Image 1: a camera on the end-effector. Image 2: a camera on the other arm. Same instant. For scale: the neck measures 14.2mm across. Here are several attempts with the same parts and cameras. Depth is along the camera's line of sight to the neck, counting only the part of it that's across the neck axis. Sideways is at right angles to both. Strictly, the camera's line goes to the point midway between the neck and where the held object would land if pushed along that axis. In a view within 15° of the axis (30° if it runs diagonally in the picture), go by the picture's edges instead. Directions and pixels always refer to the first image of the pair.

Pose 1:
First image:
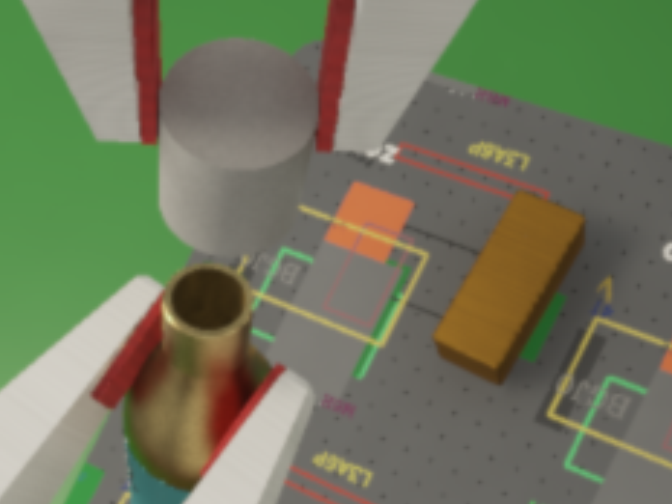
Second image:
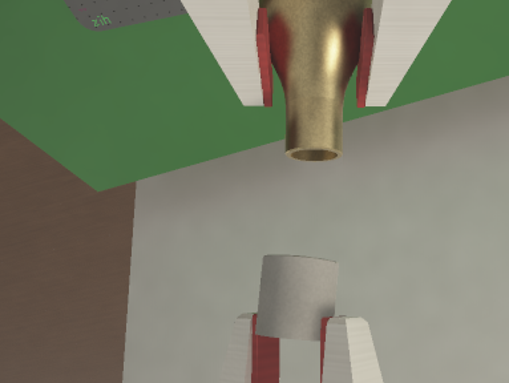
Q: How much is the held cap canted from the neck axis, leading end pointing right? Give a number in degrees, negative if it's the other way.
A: -2
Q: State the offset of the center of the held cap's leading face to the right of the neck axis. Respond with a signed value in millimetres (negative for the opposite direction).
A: 2.3
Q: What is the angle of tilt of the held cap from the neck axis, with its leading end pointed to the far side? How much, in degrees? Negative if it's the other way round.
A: 6
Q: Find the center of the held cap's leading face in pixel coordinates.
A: (229, 197)
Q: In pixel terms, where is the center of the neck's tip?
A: (208, 298)

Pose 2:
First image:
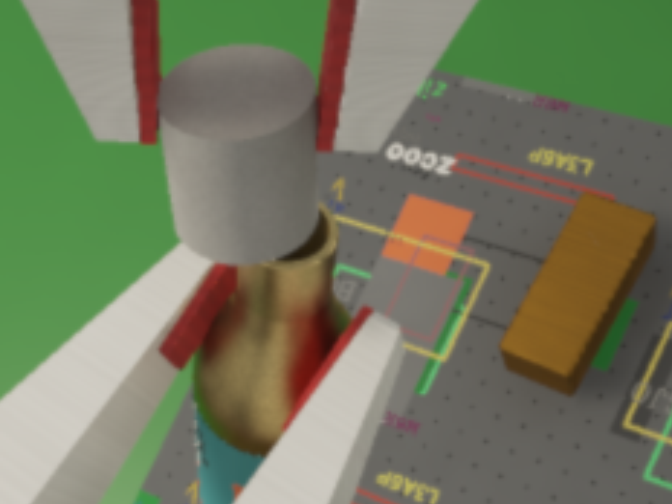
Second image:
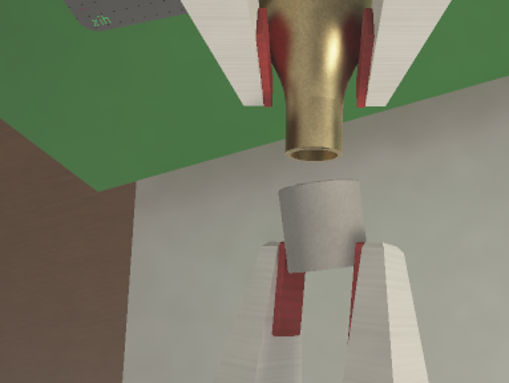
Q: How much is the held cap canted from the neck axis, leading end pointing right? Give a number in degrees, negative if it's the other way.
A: 4
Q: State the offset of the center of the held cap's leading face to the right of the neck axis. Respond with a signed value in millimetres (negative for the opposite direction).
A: -5.7
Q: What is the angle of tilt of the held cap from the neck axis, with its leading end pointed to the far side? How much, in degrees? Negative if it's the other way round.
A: -7
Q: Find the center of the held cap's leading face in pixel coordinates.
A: (246, 217)
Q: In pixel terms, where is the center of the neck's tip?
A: (288, 229)

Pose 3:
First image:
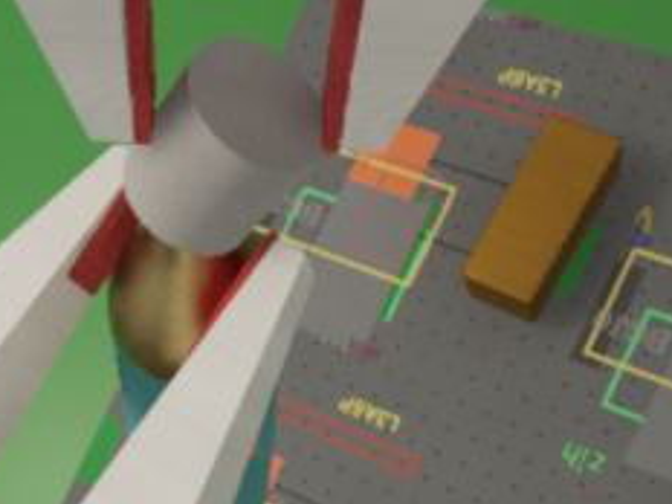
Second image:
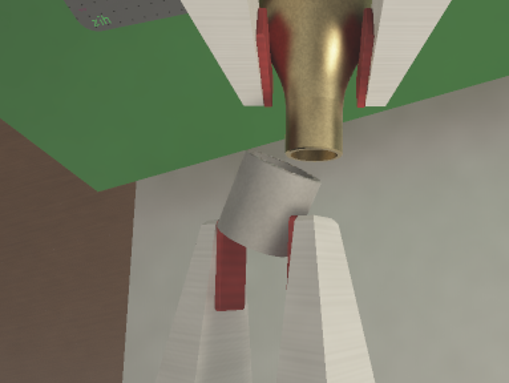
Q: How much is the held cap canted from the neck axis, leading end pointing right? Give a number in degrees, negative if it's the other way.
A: -28
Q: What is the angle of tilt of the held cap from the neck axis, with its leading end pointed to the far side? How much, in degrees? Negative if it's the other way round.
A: 3
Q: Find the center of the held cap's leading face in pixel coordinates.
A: (187, 194)
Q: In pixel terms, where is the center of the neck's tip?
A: (188, 153)

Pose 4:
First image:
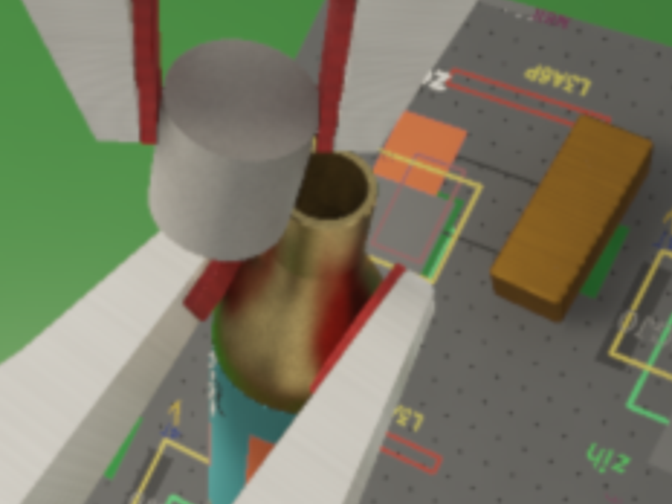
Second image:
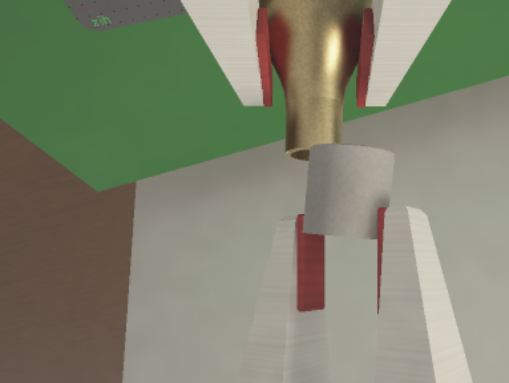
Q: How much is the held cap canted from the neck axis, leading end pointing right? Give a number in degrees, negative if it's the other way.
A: -7
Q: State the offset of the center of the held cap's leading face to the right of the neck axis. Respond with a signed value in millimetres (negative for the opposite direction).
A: -13.8
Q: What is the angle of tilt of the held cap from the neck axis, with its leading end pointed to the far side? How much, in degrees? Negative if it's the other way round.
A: -2
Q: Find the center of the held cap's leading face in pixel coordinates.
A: (219, 203)
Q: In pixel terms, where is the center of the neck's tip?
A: (325, 185)

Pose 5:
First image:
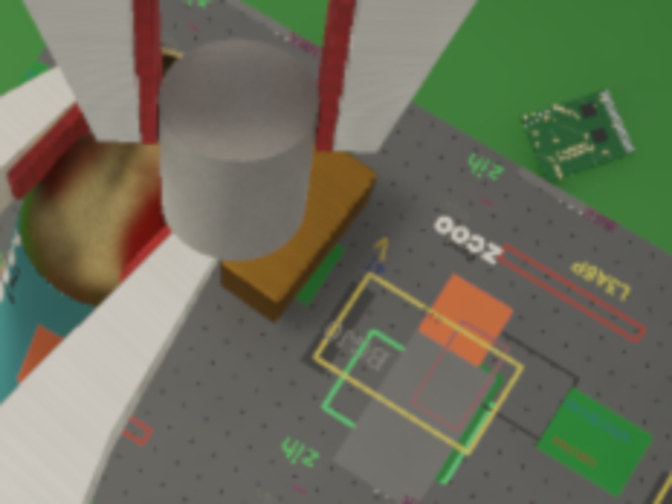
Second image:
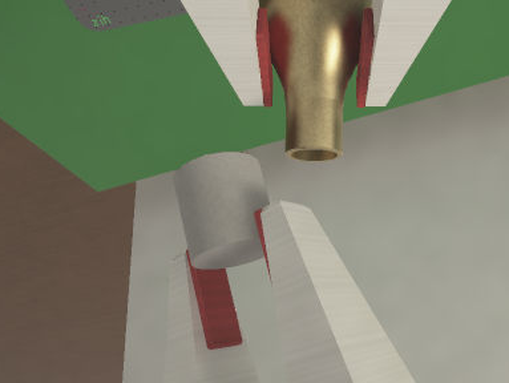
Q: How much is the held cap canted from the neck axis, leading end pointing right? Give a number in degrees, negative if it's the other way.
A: 18
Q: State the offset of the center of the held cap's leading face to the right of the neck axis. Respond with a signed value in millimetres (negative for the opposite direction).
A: 15.2
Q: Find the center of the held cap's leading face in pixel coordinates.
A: (233, 203)
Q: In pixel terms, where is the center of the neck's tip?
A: (169, 84)

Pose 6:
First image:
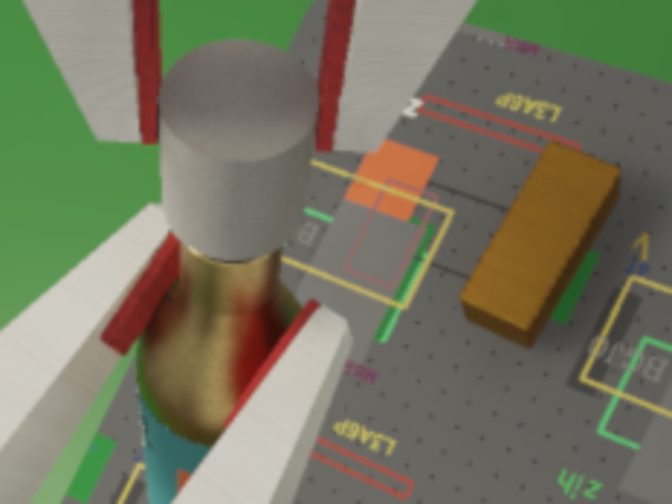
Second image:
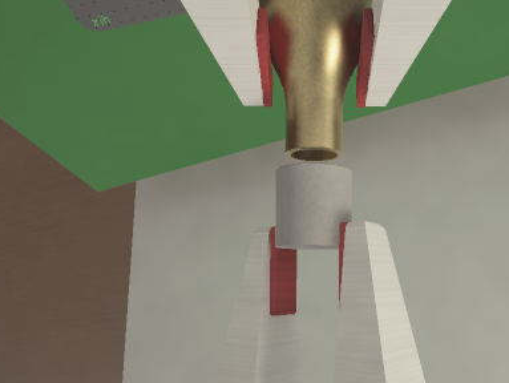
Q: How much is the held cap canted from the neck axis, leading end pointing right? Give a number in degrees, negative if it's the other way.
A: 0
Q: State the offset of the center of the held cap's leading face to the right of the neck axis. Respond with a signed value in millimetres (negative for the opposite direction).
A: 0.0
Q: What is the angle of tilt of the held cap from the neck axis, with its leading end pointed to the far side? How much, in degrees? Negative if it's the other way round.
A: 0
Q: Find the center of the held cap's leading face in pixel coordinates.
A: (233, 203)
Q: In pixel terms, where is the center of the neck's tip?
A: (232, 222)
